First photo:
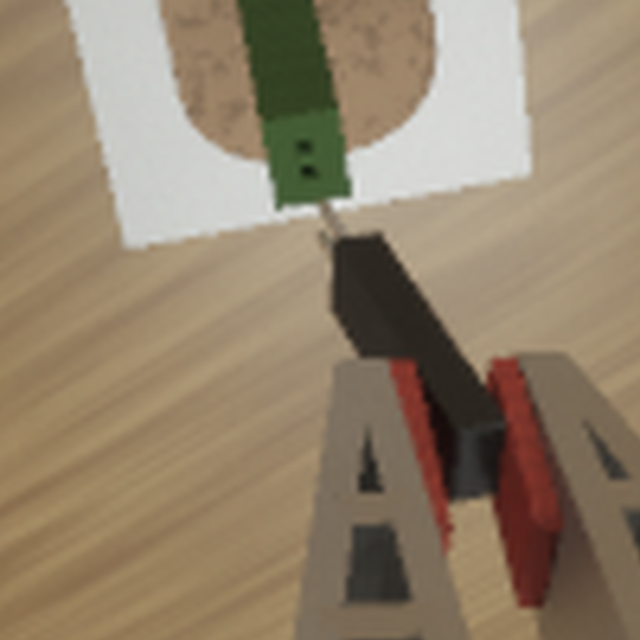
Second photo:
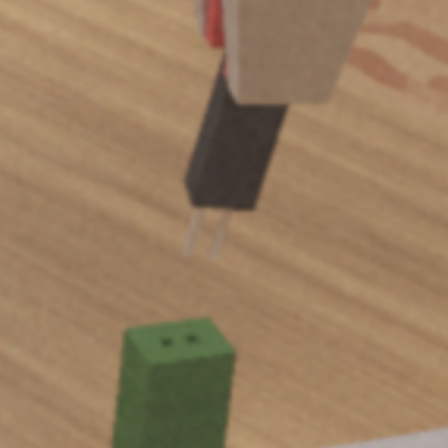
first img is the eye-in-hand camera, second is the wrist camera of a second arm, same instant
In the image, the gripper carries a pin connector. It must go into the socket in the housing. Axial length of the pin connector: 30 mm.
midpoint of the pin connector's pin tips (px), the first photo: (321, 219)
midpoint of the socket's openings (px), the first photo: (307, 160)
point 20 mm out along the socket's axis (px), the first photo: (342, 329)
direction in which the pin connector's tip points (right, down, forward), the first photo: [-0.25, -0.48, 0.84]
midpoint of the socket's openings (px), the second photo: (180, 339)
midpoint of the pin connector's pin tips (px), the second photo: (199, 255)
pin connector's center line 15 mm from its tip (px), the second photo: (241, 126)
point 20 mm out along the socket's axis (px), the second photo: (202, 144)
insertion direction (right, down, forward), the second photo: [-0.09, 0.96, 0.27]
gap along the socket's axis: 8.7 mm
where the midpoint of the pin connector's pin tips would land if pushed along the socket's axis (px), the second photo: (189, 339)
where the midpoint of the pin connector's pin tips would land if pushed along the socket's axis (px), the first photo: (307, 150)

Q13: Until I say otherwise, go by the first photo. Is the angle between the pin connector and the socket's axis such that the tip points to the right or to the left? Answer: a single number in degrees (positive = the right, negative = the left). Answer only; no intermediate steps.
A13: -13

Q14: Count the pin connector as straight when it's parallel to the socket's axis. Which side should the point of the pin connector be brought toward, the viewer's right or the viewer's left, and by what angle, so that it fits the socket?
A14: The viewer's right, 13°

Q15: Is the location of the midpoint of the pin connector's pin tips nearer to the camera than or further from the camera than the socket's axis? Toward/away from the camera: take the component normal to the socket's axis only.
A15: nearer

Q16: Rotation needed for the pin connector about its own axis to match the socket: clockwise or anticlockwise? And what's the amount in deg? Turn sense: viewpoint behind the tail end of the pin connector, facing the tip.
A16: Unclear from this view: somewhere between 1 degree anticlockwise and 32 degrees anticlockwise. I'd look again from closer, or from another side.

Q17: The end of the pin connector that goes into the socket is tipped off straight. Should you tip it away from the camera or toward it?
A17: toward

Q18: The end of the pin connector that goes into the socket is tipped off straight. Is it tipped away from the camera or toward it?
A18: away

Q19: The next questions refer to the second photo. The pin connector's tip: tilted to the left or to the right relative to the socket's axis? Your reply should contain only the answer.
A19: left

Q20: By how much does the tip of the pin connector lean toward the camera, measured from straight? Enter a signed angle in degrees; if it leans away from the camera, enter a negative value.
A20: -10°

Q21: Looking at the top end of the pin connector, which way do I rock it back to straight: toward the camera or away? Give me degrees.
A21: Away from the camera, 10°
